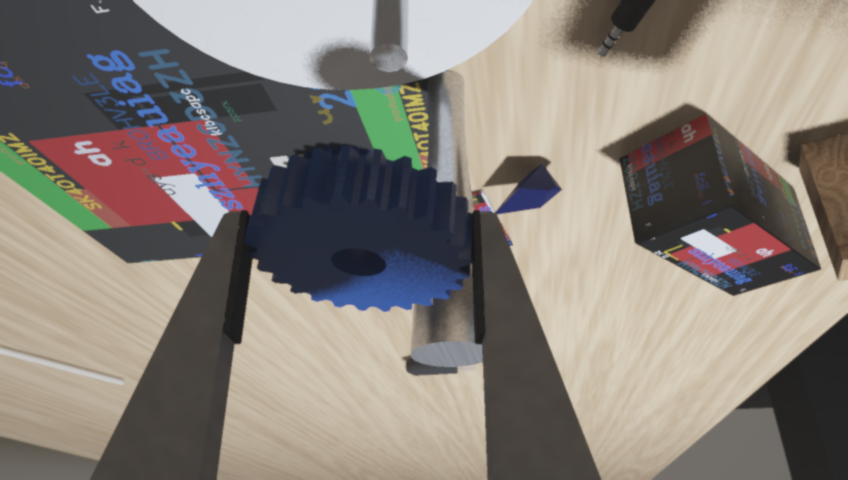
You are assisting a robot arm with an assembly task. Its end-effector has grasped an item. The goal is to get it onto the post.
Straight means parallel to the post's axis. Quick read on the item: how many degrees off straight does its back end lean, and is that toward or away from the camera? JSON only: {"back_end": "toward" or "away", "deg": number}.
{"back_end": "toward", "deg": 3.4}
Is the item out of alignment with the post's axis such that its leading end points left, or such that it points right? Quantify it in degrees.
Right, 4.7°
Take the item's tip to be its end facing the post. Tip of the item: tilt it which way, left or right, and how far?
4.7° to the left
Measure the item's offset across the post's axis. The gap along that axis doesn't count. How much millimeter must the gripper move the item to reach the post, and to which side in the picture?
3.6 mm to the right
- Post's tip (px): (388, 61)
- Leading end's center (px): (365, 216)
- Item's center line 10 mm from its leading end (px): (359, 257)
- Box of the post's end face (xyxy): [373, 50, 403, 71]
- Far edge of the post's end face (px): (387, 71)
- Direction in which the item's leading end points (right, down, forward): [0.08, -0.84, 0.54]
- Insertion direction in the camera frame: [0.00, -0.88, 0.48]
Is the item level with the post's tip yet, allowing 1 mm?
No
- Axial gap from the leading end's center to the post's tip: 44.9 mm
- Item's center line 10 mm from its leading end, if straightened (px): (363, 258)
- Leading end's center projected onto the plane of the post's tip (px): (374, 59)
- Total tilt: 5.8°
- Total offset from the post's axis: 3.6 mm
